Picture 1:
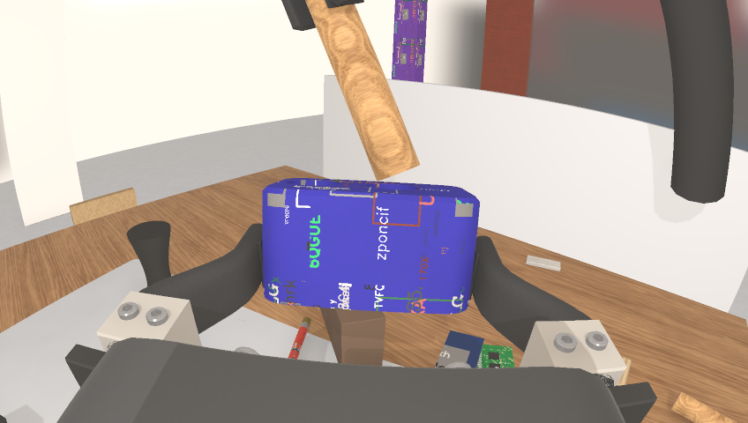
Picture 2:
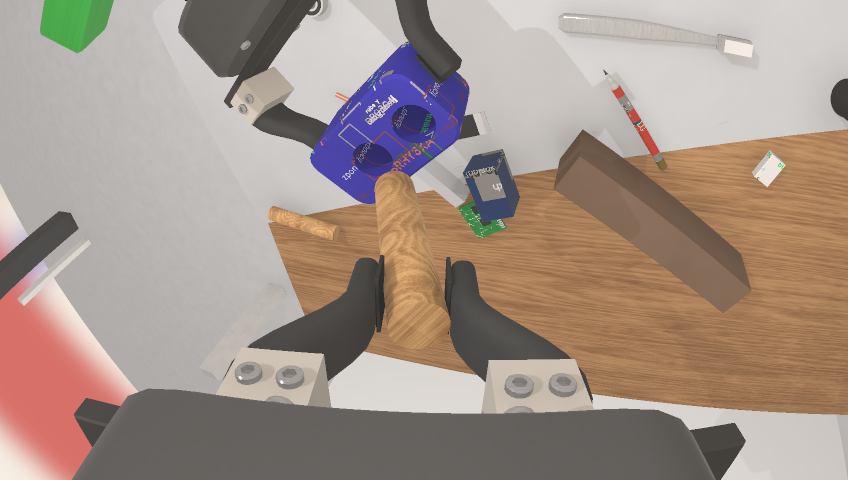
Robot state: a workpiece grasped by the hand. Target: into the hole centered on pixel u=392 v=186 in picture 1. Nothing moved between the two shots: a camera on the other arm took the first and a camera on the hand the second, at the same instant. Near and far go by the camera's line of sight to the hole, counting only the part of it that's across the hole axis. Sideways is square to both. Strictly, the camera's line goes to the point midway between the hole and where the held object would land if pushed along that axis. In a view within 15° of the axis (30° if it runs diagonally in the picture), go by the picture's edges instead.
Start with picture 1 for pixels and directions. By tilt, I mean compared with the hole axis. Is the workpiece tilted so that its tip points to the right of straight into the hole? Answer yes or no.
yes
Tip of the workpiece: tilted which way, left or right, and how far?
24° to the right
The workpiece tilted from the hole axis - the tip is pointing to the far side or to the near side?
near side
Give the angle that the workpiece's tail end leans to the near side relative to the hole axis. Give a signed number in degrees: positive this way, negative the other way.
-2
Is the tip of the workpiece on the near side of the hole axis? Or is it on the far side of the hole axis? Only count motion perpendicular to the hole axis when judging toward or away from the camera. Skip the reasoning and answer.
far side
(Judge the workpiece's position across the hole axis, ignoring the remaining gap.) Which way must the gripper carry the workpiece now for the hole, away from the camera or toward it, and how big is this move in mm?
Toward the camera, 14.8 mm.
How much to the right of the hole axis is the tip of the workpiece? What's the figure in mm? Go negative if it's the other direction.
1.7
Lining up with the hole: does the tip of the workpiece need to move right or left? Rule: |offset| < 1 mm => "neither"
left
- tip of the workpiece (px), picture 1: (398, 172)
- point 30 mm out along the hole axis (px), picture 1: (397, 94)
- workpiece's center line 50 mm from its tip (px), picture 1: (348, 47)
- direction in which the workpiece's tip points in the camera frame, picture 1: [0.36, 0.93, 0.10]
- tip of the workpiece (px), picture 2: (394, 189)
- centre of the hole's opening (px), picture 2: (372, 160)
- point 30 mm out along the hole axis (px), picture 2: (350, 209)
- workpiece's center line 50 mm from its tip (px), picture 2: (406, 254)
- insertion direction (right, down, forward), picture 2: [0.20, -0.73, 0.66]
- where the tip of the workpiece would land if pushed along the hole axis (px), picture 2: (396, 183)
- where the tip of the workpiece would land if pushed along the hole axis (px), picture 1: (397, 182)
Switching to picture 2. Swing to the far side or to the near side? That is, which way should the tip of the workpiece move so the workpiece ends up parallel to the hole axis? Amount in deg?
near side, 22°
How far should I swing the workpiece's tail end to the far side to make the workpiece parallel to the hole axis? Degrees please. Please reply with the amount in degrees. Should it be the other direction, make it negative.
22
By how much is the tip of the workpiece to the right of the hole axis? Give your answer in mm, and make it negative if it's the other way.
12.9
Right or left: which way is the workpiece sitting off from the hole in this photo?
right
